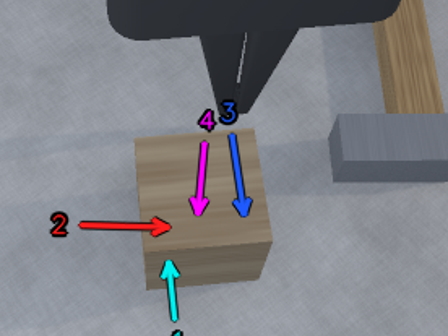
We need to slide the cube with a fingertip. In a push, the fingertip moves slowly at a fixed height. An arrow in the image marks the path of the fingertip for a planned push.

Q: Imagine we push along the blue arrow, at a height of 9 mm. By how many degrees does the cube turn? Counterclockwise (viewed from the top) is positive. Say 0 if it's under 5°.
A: -21
